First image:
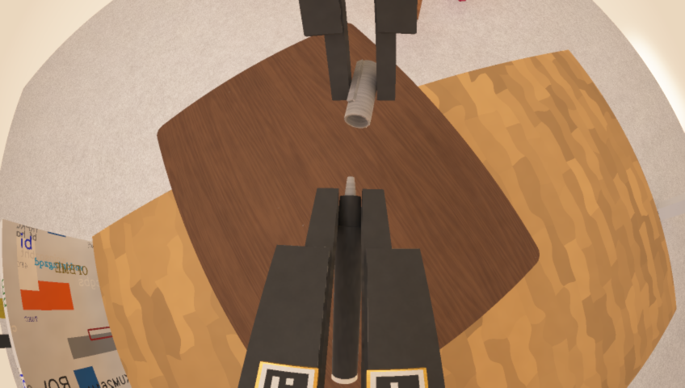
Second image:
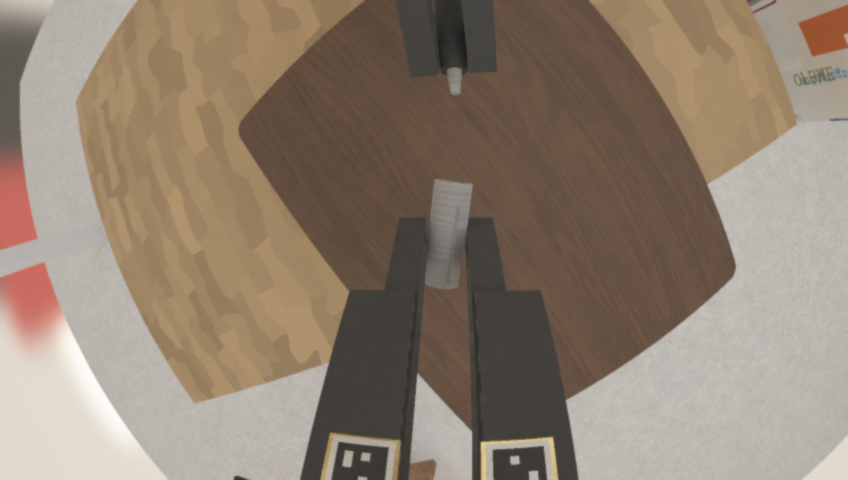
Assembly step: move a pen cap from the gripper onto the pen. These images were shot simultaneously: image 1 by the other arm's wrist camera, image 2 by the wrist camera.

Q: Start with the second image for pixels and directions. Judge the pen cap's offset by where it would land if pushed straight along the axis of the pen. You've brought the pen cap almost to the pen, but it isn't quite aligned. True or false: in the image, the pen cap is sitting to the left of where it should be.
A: True

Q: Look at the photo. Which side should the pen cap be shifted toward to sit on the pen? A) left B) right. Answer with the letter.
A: B

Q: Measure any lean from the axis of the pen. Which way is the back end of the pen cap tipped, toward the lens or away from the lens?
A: Away from the lens

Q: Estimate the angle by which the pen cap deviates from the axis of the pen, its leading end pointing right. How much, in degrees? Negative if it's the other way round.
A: 9.4

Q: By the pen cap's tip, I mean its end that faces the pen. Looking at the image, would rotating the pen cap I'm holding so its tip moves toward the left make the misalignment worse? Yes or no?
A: No

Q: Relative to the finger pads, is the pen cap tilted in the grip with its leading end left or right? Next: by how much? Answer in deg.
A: right, 7.7°

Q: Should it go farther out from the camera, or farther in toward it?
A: Farther in toward the camera, 8.2 mm.

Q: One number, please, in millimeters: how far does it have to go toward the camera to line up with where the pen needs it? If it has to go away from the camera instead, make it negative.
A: +8.2 mm
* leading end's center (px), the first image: (357, 121)
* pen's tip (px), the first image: (350, 177)
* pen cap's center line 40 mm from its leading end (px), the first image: (367, 74)
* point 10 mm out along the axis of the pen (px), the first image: (351, 159)
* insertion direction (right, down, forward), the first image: [-0.03, 0.99, -0.13]
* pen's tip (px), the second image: (455, 93)
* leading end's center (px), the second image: (453, 181)
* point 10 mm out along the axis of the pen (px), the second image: (456, 115)
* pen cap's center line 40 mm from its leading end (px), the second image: (441, 269)
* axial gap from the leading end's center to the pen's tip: 37.0 mm
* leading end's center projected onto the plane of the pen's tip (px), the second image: (450, 100)
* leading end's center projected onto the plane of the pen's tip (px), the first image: (356, 180)

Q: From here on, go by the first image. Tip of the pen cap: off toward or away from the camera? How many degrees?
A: Toward, 8.3°

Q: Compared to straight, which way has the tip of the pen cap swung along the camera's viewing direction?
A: Toward the camera

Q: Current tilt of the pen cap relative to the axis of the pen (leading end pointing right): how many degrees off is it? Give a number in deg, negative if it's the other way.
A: -10.0

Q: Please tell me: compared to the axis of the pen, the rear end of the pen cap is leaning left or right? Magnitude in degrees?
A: right, 10.0°
